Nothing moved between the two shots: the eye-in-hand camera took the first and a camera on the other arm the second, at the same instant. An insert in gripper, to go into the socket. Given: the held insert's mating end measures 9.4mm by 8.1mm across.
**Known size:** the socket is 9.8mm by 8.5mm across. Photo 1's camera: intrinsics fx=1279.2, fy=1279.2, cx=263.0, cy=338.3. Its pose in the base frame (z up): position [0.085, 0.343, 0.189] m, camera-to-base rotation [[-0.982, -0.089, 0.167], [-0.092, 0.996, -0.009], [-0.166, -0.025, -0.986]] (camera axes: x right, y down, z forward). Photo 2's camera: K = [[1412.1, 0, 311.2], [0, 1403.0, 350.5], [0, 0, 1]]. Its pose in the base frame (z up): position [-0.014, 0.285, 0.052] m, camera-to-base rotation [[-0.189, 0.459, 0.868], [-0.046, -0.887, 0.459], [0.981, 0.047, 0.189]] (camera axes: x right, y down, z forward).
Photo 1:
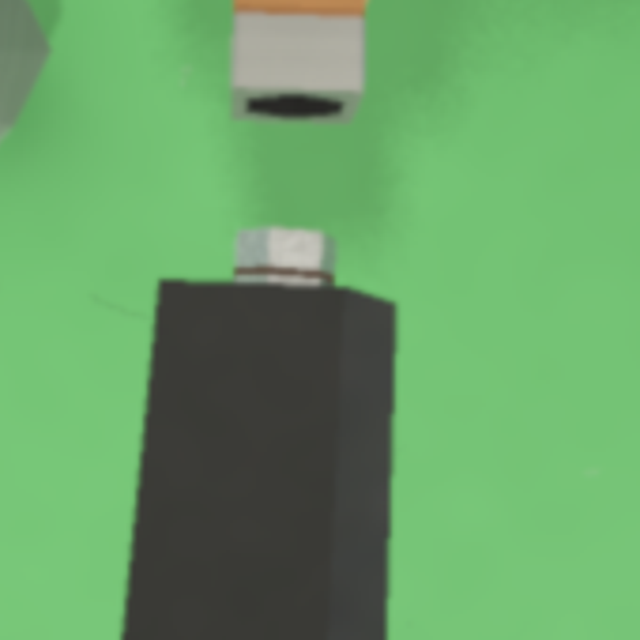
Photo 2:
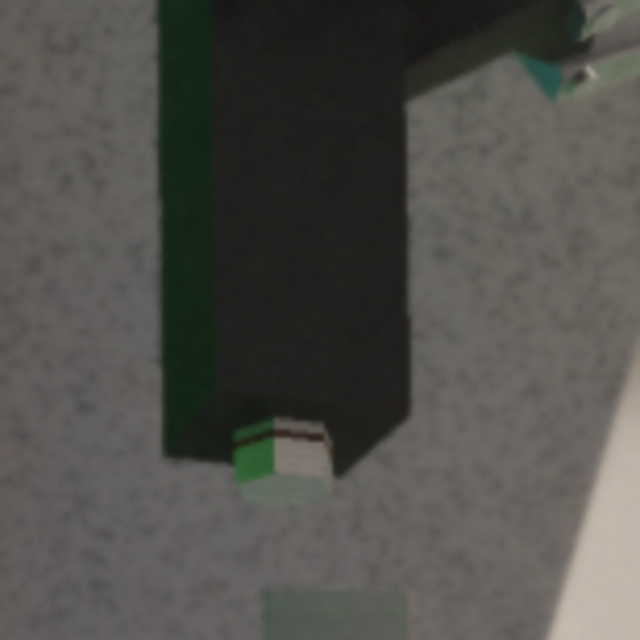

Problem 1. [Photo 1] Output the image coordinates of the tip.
(287, 234)
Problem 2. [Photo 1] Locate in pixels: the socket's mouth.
(294, 106)
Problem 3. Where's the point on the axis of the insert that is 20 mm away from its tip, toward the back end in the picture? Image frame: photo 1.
(273, 454)
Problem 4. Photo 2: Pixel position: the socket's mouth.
(337, 605)
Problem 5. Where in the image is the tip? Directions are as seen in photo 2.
(284, 490)
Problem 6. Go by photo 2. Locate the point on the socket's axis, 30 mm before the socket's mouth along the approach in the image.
(335, 297)
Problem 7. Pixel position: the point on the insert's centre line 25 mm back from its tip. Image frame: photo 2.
(280, 251)
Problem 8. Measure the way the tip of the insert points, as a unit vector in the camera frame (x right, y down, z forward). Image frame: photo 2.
[0.02, 0.90, -0.44]
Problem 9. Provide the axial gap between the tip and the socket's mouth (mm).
10.6 mm
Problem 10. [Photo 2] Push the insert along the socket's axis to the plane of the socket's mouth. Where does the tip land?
(283, 605)
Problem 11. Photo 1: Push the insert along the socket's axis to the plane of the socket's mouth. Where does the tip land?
(290, 118)
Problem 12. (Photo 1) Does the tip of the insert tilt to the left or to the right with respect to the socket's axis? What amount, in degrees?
right, 2 degrees
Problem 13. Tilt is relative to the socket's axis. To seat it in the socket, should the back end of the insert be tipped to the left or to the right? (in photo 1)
right
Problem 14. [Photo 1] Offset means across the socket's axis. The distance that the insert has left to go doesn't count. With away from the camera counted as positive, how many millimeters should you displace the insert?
-4.7 mm
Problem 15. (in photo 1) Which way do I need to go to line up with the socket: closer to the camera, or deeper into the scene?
Closer to the camera.
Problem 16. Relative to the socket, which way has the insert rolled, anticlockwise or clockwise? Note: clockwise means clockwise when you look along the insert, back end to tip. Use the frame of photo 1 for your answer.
anticlockwise
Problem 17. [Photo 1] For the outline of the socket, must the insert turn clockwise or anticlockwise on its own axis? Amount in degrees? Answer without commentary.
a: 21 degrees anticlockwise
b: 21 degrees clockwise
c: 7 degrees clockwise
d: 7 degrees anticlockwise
b
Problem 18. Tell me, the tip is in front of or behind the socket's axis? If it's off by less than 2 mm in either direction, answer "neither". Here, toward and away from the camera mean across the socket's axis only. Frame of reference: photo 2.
neither
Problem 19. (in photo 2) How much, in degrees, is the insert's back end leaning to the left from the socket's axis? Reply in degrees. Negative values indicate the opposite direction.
1
